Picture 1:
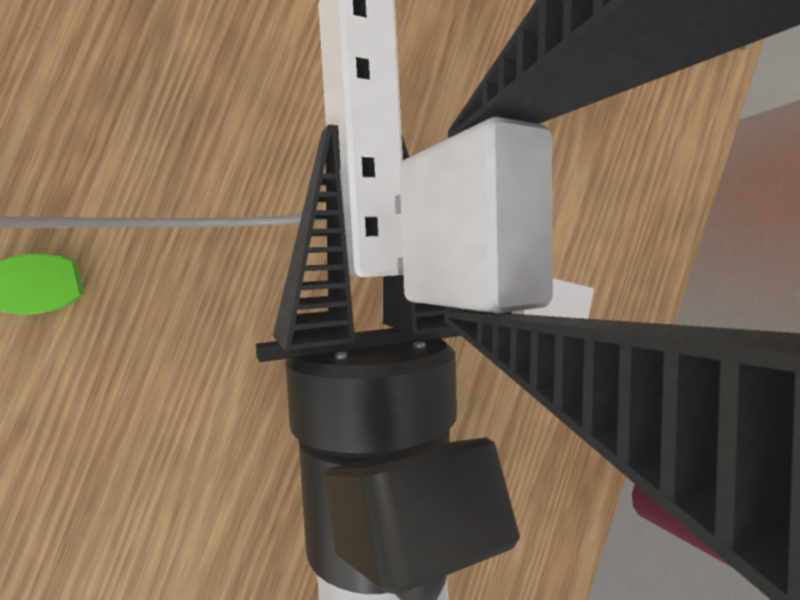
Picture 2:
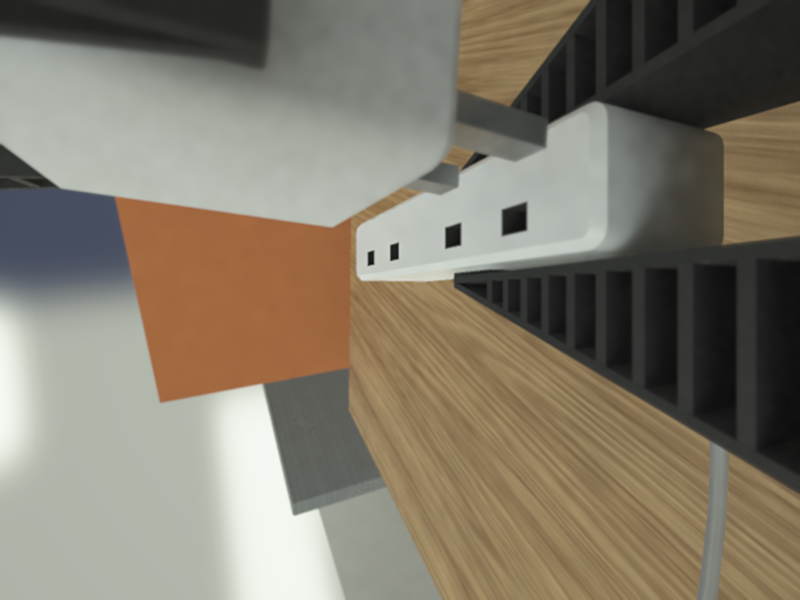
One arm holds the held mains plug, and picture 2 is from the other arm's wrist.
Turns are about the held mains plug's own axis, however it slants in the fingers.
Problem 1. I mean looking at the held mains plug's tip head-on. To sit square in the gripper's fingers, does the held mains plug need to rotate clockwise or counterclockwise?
Counterclockwise
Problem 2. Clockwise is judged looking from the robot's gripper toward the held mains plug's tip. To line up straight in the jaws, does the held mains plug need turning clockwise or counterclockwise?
Clockwise
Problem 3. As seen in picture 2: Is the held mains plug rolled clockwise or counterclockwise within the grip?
Counterclockwise
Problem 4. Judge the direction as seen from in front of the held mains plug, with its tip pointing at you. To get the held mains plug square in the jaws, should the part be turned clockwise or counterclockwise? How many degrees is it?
Counterclockwise, 5°
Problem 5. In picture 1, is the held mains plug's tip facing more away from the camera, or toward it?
Away
